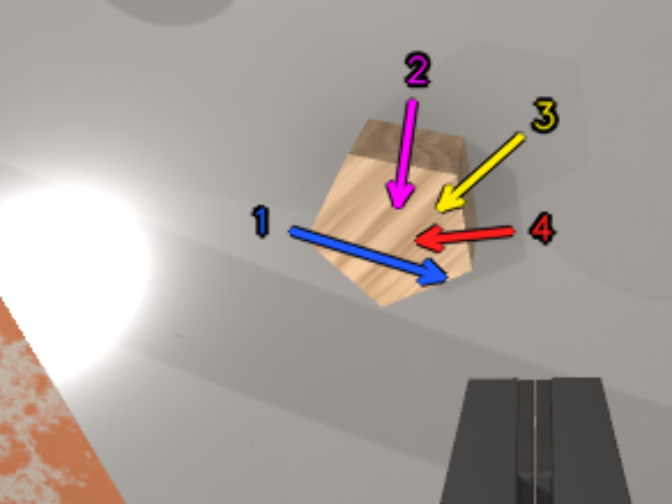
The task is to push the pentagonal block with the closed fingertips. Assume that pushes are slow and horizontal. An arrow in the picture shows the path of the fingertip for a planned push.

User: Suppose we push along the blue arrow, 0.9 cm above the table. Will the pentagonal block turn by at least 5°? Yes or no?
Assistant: Yes
